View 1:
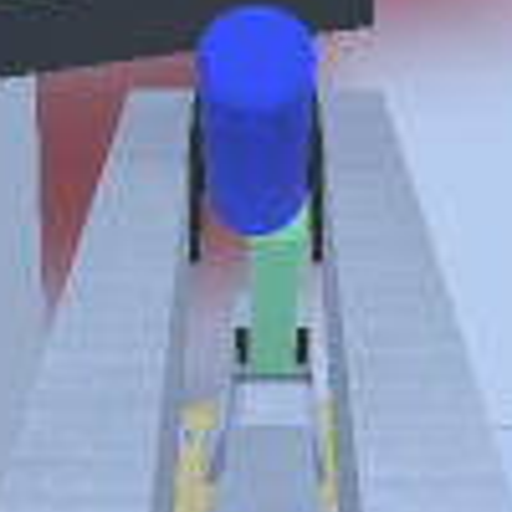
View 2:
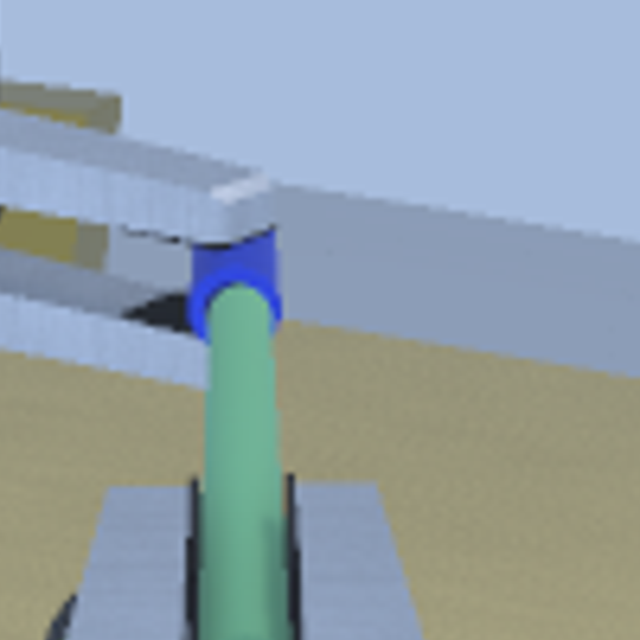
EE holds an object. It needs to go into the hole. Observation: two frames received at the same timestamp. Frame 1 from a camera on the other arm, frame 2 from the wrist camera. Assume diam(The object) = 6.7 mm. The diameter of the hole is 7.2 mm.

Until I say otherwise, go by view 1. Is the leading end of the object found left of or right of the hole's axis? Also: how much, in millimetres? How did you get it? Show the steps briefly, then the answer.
Leading end at [278, 216], hole at [256, 191]
Gap along the axis ≈ 8.6 mm
Pushed straight in, it lands at [280, 185]
Its miss has a component of 24.0 px right
Scale that way ≈ 9.41 px/mm
Offset = 24.0 / 9.41 = 2.6 mm
So: 2.6 mm right
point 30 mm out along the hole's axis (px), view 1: [256, 284]
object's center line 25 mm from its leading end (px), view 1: [275, 288]
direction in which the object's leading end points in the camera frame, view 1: [0.00, -0.45, -0.89]
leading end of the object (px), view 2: [240, 315]
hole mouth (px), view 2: [234, 312]
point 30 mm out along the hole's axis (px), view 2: [234, 411]
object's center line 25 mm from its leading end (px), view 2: [241, 400]
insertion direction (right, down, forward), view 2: [-0.01, -0.43, 0.90]
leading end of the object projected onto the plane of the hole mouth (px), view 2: [239, 290]
